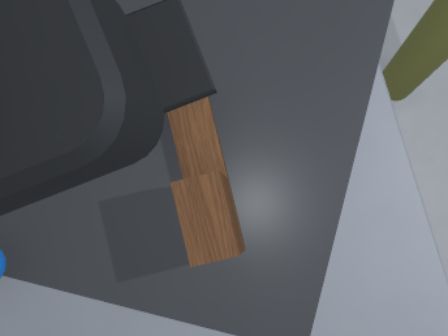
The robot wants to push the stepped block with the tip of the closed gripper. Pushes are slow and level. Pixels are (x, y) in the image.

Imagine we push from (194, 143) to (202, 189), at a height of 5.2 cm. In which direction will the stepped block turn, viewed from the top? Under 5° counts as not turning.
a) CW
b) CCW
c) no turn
c
